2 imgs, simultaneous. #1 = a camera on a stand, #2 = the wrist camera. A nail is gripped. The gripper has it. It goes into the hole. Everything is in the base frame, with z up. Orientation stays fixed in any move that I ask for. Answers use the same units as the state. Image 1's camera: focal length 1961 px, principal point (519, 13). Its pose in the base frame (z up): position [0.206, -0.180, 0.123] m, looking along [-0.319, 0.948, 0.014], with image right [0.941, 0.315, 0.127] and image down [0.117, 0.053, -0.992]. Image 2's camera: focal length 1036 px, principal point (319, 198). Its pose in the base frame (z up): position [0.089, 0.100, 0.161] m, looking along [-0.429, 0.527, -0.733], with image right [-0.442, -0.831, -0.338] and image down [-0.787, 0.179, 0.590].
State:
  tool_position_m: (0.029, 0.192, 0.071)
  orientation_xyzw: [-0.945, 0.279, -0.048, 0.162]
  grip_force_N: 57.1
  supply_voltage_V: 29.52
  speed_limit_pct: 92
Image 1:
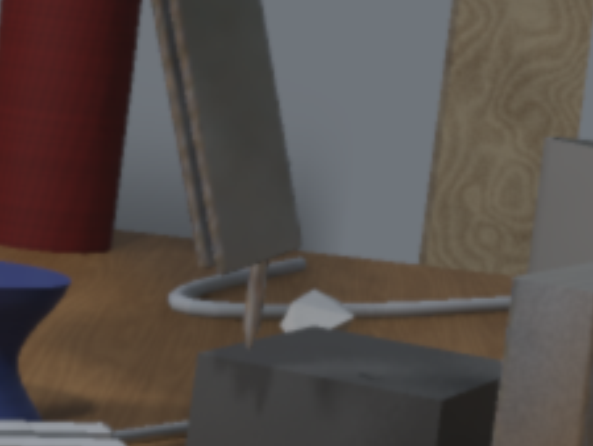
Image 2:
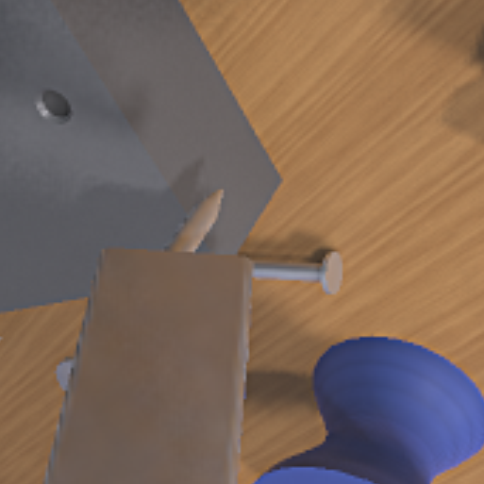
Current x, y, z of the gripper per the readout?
(0.029, 0.192, 0.071)

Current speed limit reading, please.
92%
